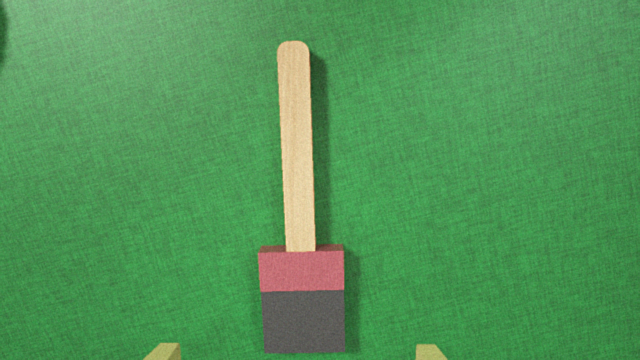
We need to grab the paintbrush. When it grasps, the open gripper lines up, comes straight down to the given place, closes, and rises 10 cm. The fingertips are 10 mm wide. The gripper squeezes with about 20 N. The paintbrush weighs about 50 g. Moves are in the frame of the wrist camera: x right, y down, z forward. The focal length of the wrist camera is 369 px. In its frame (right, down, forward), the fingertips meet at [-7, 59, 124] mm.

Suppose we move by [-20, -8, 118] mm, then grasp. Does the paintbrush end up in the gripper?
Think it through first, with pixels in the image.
Open fingertips: [217, 258] and [337, 259]
Their height above the table: 4 mm
Way in: a finger hits the paintbrush at [343, 258].
Answer: No.
